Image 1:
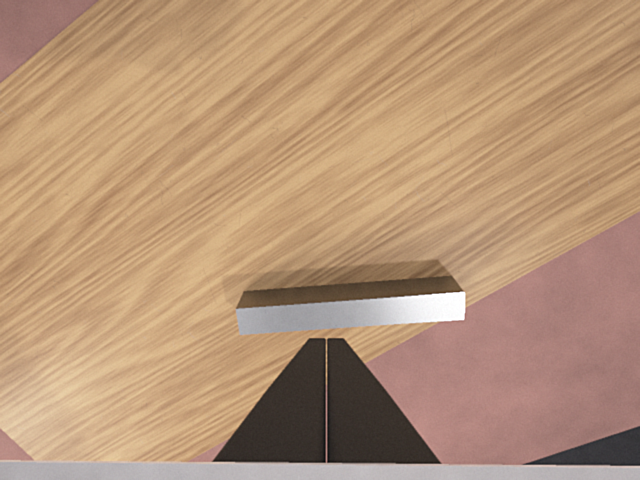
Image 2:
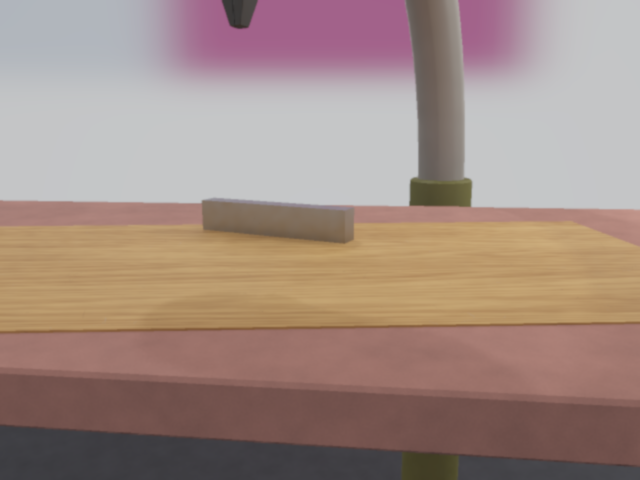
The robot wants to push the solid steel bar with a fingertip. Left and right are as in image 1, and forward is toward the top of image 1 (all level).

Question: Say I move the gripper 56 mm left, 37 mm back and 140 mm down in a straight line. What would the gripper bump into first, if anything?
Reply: Nothing
